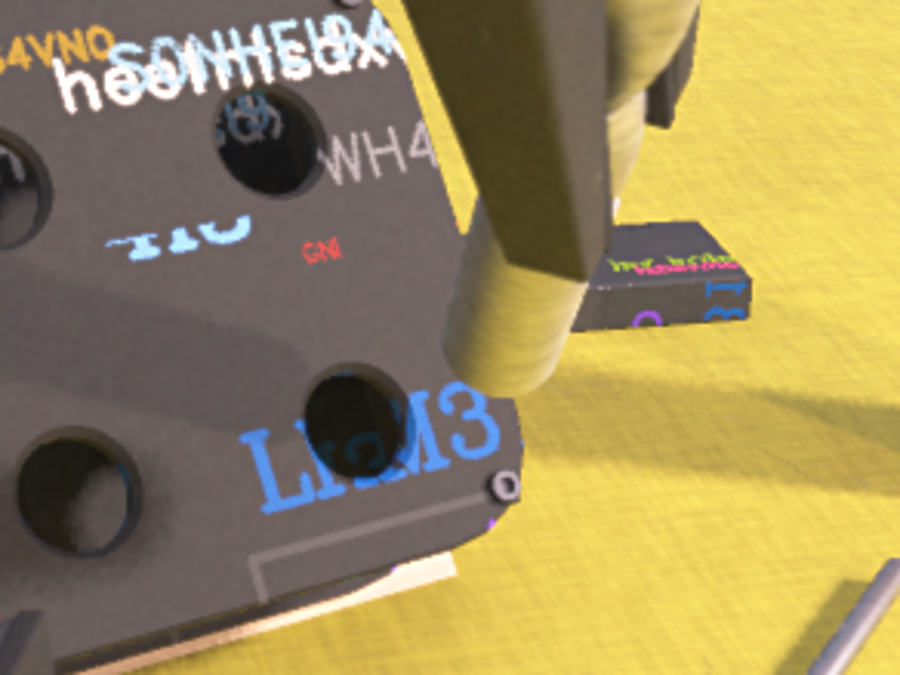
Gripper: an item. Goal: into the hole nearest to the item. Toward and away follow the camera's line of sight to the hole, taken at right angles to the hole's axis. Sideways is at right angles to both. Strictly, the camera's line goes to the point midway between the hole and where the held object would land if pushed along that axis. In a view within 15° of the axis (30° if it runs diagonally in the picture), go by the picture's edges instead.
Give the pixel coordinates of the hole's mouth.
[358, 423]
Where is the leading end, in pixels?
[500, 344]
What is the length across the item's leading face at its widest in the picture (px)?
95
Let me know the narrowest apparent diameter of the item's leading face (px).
89
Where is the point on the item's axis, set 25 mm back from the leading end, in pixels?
[526, 264]
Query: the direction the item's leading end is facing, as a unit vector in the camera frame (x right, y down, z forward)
[-0.19, 0.32, 0.93]
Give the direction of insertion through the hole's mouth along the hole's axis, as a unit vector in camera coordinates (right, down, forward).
[-0.55, 0.27, 0.79]
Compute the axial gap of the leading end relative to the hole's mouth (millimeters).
35
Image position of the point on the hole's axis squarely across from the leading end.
[499, 345]
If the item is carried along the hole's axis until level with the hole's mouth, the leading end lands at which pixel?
[359, 422]
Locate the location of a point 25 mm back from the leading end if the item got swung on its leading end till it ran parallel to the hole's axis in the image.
[620, 278]
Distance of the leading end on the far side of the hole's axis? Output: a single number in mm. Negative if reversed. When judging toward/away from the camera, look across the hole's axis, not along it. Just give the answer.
0
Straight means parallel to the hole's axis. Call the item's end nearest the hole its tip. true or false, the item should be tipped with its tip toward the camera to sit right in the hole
true
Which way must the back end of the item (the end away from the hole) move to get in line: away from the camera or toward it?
Away from the camera
